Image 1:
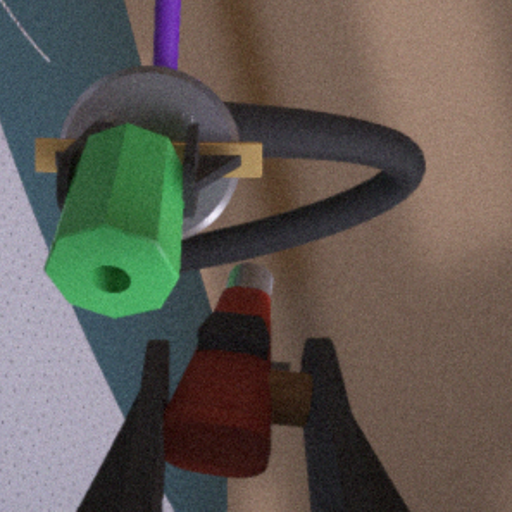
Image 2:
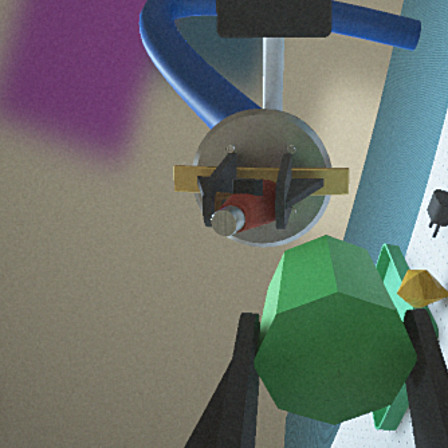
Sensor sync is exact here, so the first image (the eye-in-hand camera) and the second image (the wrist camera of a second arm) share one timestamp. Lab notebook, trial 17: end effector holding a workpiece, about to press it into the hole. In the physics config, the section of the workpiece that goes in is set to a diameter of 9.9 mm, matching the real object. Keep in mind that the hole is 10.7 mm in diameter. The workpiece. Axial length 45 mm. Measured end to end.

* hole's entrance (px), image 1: [110, 279]
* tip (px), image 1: [251, 277]
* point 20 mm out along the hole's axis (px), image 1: [99, 337]
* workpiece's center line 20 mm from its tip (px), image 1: [236, 345]
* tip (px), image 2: [223, 223]
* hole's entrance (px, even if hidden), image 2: [325, 290]
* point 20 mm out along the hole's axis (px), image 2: [322, 270]
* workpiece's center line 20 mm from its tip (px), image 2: [242, 212]
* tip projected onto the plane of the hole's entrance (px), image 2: [215, 234]
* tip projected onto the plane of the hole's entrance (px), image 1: [247, 230]
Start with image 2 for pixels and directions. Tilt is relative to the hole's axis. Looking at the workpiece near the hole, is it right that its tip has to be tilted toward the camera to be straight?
Yes
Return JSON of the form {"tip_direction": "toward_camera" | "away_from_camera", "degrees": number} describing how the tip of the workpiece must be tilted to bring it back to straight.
{"tip_direction": "toward_camera", "degrees": 3.0}
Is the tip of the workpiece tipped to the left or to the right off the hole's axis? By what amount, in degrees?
10.6 degrees left
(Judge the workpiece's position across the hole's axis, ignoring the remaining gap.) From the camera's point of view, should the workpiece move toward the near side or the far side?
Toward the far side.
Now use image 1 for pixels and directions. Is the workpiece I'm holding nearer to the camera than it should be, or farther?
It's nearer than it should be.
